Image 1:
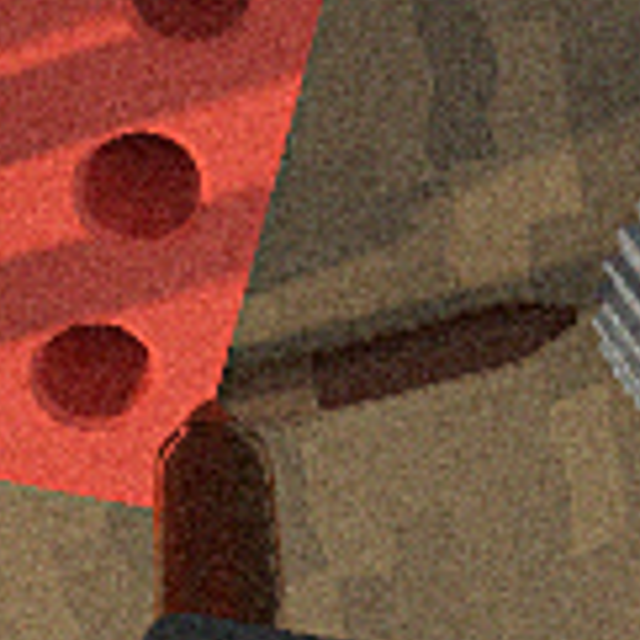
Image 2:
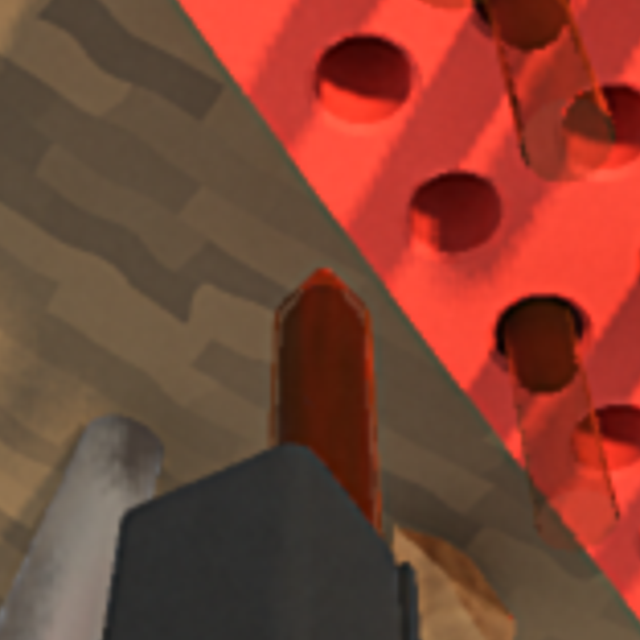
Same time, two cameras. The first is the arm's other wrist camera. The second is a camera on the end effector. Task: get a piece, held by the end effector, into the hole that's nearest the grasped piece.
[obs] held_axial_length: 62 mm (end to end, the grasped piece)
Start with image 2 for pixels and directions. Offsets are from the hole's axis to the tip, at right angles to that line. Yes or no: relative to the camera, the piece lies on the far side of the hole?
Yes
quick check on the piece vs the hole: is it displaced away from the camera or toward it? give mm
away from the camera, 3 mm
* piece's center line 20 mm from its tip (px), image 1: (218, 571)
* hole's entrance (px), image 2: (363, 84)
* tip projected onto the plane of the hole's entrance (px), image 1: (198, 203)
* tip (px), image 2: (322, 277)
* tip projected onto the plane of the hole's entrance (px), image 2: (321, 106)
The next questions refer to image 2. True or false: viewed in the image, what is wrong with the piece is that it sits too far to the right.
False
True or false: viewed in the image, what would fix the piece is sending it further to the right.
True
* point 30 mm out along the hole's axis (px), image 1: (140, 363)
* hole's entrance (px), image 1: (141, 191)
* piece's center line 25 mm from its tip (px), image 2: (323, 448)
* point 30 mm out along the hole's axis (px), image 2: (371, 225)
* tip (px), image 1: (209, 411)
